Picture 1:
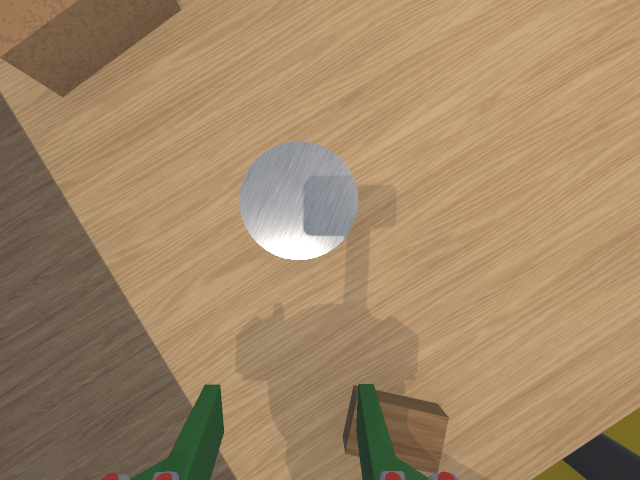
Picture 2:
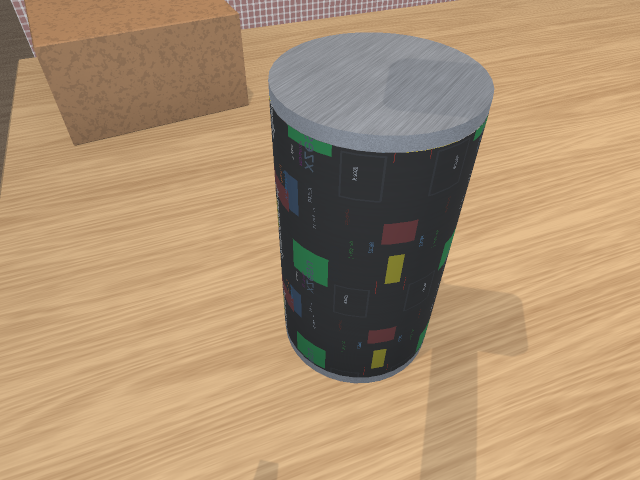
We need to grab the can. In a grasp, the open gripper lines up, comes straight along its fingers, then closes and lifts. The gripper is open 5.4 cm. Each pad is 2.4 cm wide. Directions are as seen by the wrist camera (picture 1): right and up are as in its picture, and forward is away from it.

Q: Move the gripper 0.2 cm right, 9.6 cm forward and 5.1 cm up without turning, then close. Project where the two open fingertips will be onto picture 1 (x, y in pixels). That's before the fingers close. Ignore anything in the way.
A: (262, 266) and (345, 266)

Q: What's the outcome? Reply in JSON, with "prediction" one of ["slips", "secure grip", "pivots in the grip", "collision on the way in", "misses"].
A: {"prediction": "slips"}

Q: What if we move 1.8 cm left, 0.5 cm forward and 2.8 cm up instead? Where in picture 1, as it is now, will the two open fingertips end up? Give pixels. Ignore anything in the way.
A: (182, 335) and (313, 335)

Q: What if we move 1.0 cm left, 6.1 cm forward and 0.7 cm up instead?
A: (232, 349) and (329, 349)

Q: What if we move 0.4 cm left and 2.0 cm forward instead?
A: (225, 390) and (344, 389)

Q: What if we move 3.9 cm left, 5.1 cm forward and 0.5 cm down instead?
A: (172, 376) and (274, 376)

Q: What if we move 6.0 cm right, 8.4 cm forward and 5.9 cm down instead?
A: (354, 446) and (442, 445)

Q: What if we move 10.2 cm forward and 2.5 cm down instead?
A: (260, 379) and (341, 379)

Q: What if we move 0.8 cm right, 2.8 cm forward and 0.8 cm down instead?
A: (253, 400) and (367, 400)
